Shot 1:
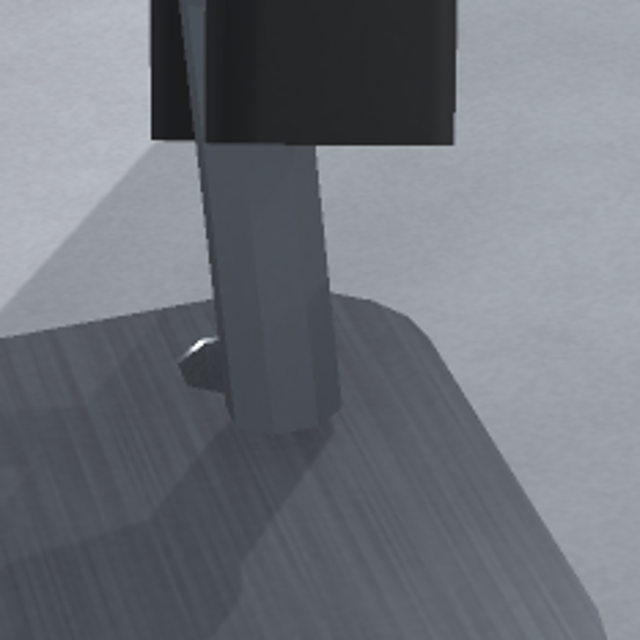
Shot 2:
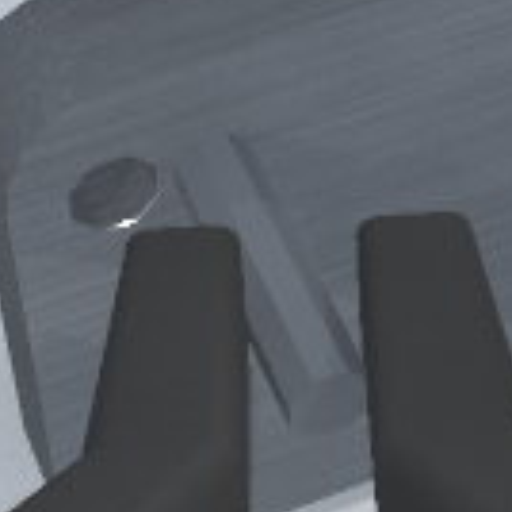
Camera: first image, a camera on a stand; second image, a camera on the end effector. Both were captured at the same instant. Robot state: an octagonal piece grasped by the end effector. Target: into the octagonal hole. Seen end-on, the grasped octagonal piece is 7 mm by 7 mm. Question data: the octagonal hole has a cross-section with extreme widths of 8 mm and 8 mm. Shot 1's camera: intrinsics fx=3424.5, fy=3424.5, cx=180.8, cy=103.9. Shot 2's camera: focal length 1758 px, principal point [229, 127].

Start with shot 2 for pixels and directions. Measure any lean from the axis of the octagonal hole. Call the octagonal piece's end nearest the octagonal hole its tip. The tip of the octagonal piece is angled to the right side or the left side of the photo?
It is angled to the right side.

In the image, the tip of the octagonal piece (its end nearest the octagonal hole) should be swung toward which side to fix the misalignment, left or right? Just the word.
left

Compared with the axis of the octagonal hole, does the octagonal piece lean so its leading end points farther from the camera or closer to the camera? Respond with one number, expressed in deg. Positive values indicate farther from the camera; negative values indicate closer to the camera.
+1

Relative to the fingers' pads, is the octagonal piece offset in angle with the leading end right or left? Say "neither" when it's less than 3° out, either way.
Left

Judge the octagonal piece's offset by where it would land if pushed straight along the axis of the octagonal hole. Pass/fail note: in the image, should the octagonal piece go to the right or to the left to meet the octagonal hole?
To the left
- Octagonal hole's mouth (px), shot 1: [240, 361]
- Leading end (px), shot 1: [283, 408]
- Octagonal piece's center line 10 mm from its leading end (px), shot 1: [268, 264]
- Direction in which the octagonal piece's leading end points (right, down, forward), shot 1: [0.11, 0.93, 0.35]
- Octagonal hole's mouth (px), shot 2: [115, 194]
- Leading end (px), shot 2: [211, 163]
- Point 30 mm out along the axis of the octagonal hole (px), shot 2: [245, 452]
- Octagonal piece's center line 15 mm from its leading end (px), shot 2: [270, 282]
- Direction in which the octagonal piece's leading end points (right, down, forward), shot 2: [-0.33, -0.64, 0.69]
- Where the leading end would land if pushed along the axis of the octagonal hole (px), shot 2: [208, 157]
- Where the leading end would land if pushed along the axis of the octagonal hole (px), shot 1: [285, 419]
